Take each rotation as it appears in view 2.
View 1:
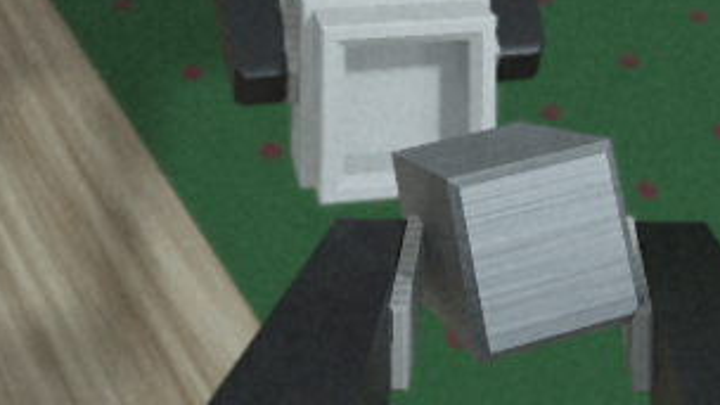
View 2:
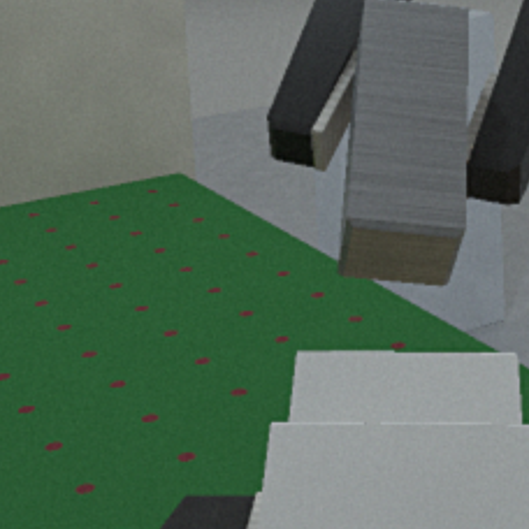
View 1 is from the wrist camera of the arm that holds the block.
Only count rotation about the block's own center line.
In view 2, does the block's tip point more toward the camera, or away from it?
toward
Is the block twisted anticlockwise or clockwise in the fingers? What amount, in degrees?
12 deg clockwise
